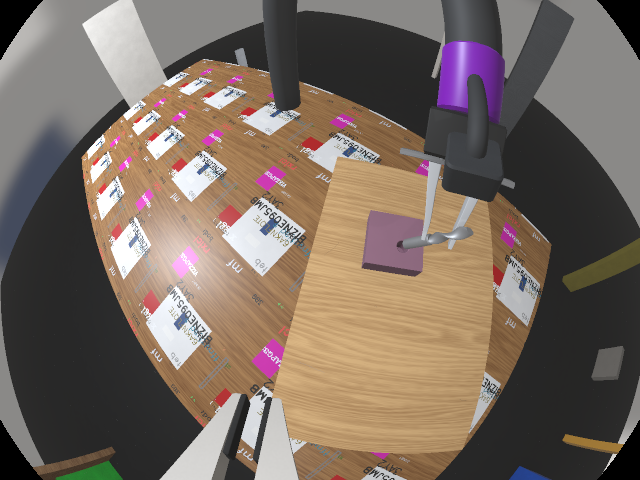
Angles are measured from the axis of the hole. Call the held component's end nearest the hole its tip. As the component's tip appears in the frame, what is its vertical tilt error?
Tip tilted up
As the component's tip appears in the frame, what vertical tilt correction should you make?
Tip tilted down
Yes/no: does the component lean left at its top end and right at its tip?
no
